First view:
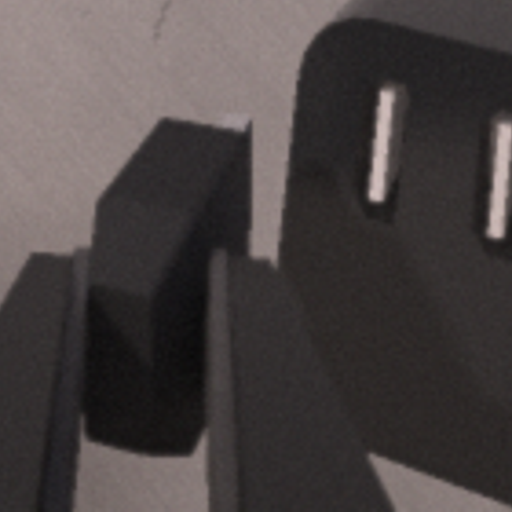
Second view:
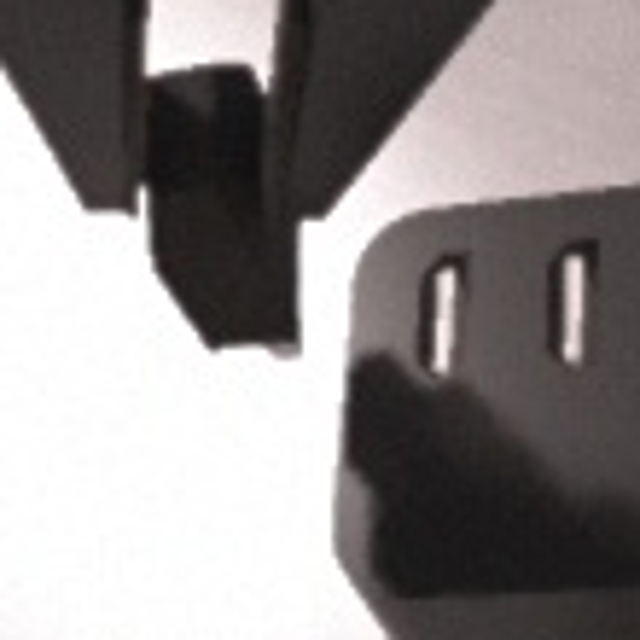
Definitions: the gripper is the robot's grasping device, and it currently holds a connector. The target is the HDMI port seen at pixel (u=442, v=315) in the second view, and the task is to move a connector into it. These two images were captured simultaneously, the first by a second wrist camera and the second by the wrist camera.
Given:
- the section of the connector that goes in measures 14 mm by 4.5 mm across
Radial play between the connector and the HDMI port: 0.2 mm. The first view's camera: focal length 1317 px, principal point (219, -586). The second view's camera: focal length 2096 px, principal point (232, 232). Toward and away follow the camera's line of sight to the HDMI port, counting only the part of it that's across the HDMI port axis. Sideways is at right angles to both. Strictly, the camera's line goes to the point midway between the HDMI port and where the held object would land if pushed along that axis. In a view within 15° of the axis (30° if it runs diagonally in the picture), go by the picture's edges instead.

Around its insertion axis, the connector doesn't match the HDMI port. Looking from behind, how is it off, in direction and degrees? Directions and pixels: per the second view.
Counter-clockwise by 5.2°

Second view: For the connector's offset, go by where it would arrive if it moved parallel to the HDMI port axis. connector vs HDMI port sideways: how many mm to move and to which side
13 mm, right

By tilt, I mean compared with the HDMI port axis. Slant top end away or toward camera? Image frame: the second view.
away
